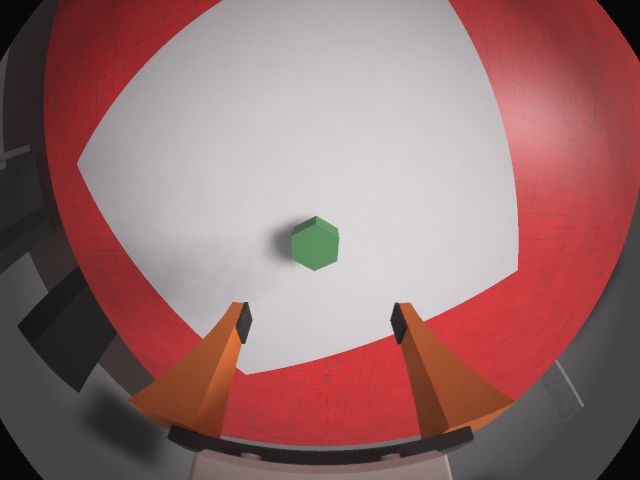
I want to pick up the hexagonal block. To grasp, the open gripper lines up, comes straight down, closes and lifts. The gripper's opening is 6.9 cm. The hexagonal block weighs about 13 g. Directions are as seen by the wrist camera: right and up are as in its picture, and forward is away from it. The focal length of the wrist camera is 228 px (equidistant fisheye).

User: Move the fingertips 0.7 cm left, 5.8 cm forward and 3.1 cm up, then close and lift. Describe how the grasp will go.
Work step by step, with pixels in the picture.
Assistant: Open fingertips: (264, 244) and (359, 245)
Their height above the table: 1.2 cm
Way in: clear.
The fingers overlap it by 0.4 cm from their tips.
Width at the pads: 3.2 cm
Once gripped, the pads press on it head-on.
Weight: about 13 g
Center of mass: (315, 243), 0.1 cm horizontally from the middle of where it's gripped
The pads can hold that.
Answer: It's held firmly, and lifts cleanly.
